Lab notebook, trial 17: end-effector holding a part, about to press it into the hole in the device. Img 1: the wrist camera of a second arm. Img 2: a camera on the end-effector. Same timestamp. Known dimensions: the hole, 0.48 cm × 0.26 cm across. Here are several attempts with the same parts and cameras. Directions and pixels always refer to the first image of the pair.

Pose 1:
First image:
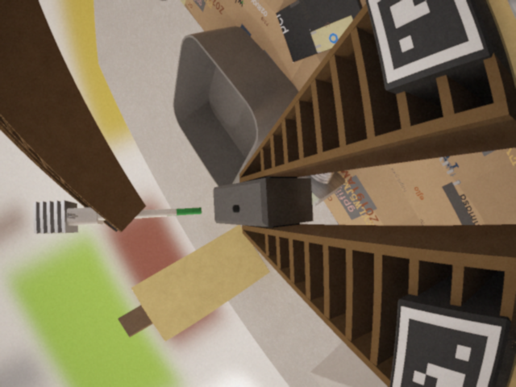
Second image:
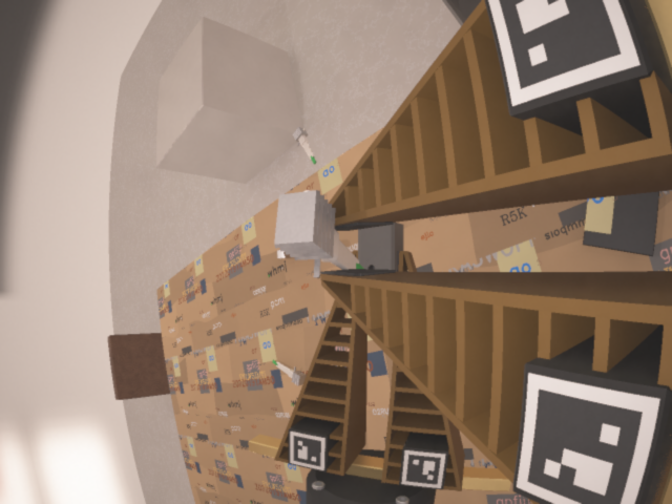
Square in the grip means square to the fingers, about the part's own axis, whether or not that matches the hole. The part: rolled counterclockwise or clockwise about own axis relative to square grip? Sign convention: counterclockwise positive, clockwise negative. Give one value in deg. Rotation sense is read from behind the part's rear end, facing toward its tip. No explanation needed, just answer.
-0.2

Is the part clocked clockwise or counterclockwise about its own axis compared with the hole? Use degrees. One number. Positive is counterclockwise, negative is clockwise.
+3.7

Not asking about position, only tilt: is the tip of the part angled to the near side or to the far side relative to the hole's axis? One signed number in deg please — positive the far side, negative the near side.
-17.5

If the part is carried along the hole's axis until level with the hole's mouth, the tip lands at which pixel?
(235, 208)

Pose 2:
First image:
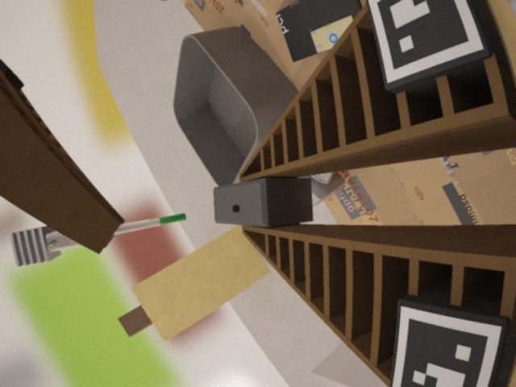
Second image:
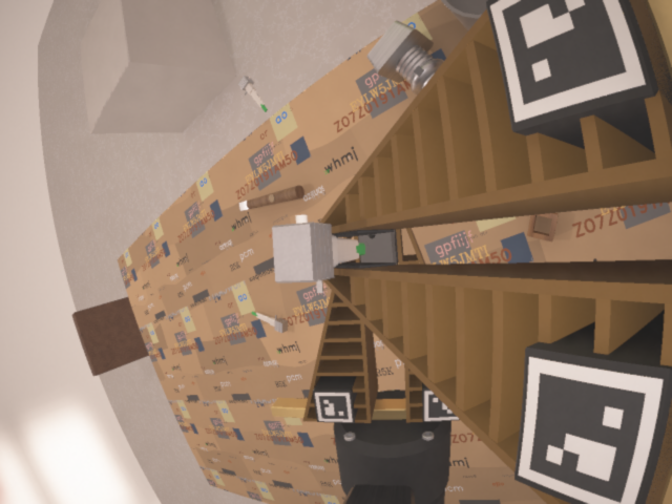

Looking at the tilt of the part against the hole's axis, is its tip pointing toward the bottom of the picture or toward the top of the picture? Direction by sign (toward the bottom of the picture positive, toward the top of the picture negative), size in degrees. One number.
-7.3

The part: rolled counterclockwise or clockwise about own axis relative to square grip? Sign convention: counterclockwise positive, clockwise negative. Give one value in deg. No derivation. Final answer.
0.0

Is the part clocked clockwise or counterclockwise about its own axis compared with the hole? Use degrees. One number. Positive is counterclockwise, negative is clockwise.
0.0

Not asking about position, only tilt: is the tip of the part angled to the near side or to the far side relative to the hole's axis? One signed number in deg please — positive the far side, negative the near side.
-13.5

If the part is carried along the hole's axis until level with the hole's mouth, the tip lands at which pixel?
(239, 212)

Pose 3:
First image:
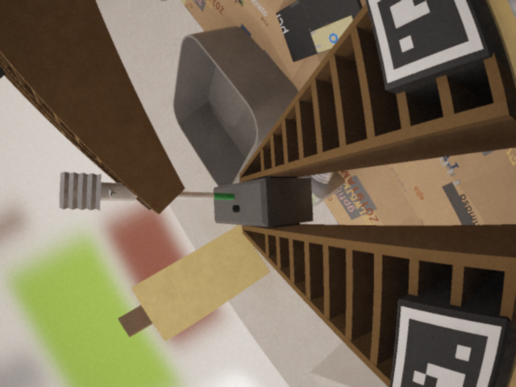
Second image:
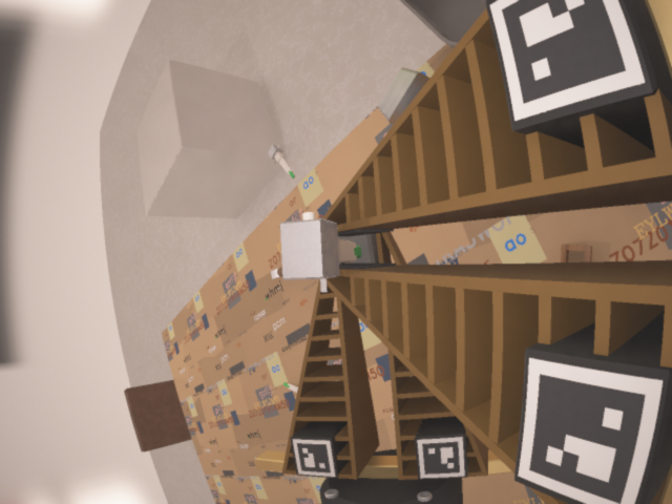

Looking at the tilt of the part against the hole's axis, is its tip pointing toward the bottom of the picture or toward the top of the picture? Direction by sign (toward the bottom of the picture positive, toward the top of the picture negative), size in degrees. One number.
+4.0

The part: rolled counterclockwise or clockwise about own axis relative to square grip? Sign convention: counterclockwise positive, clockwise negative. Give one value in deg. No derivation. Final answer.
-0.1

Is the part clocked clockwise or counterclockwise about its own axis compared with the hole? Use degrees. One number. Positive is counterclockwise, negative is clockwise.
-6.2

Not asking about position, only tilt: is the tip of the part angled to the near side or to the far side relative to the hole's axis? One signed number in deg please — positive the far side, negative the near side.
-1.3

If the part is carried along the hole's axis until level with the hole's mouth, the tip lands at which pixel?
(235, 196)

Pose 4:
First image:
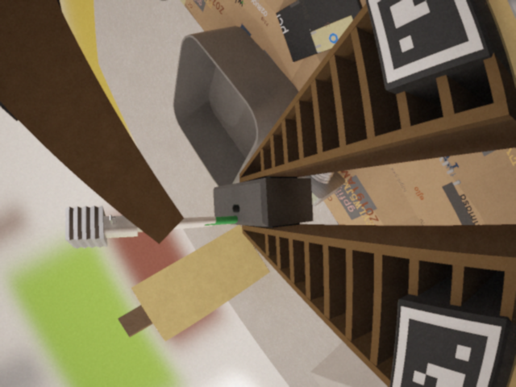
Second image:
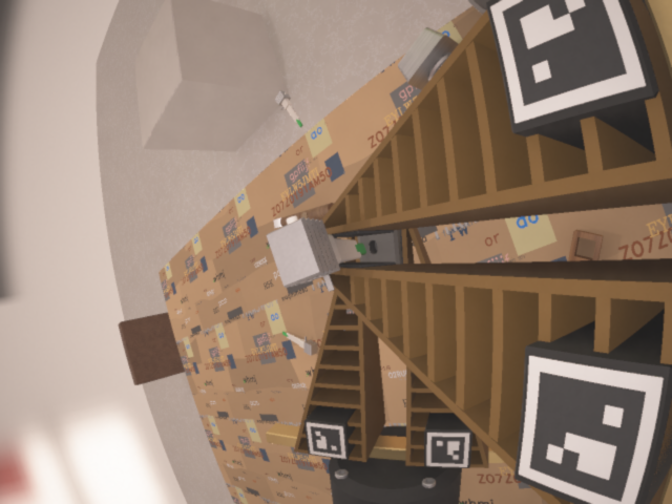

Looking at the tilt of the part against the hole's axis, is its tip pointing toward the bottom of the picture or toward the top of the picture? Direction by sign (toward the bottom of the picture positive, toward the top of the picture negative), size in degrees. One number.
+0.6

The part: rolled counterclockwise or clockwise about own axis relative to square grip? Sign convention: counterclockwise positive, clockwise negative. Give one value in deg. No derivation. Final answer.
+17.6

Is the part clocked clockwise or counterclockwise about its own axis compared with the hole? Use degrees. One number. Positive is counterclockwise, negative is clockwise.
+17.6

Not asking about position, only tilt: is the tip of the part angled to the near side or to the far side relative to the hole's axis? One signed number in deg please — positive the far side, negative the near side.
-8.5

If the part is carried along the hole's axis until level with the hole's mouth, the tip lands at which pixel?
(236, 219)

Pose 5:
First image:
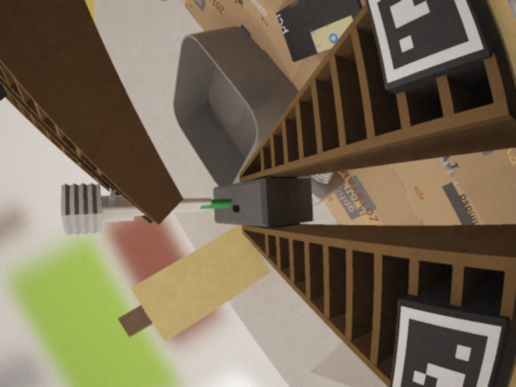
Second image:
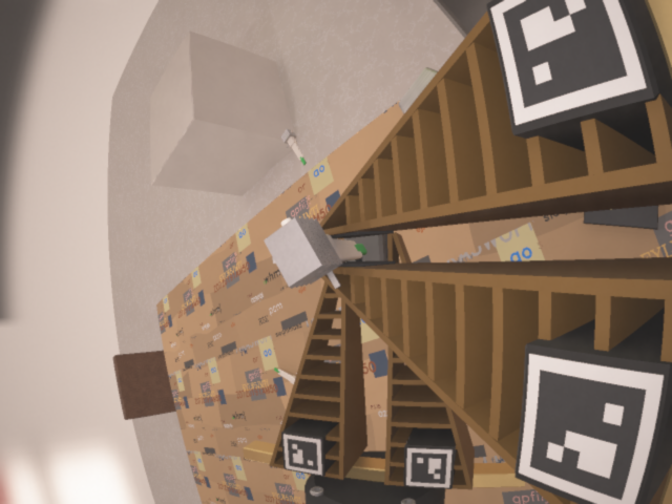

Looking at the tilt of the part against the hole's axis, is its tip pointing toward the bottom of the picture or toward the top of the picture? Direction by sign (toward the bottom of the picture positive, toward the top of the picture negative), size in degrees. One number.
0.0

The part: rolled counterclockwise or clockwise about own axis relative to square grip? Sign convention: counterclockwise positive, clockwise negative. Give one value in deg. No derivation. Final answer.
+28.4

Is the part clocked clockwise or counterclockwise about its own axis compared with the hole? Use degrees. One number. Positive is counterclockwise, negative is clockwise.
+28.4

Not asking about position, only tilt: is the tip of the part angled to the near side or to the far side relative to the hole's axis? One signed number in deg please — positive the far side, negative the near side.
-0.3

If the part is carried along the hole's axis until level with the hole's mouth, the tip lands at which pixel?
(232, 203)

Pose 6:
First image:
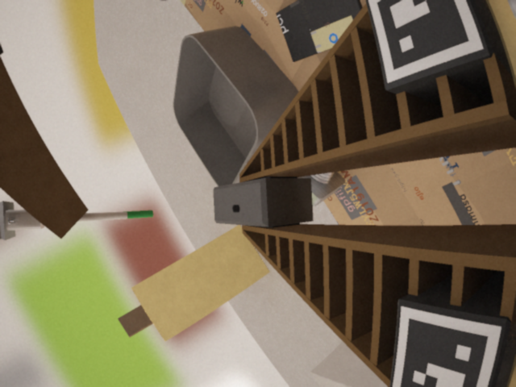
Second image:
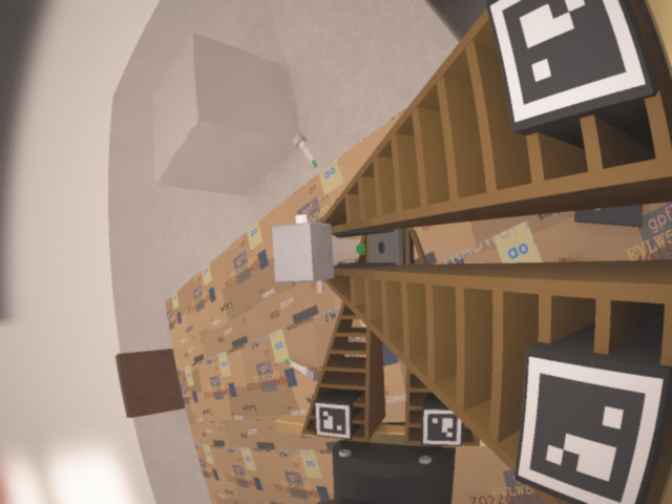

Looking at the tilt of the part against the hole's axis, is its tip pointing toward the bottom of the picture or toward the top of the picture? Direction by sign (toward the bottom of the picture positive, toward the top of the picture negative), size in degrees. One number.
0.0

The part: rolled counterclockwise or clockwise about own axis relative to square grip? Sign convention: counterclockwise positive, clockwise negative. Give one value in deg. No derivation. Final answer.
0.0

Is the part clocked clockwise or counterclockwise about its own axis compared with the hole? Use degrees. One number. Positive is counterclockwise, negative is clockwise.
0.0

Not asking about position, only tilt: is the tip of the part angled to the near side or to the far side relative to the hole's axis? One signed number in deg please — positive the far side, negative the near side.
0.0

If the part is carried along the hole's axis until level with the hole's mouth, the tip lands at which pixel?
(235, 208)
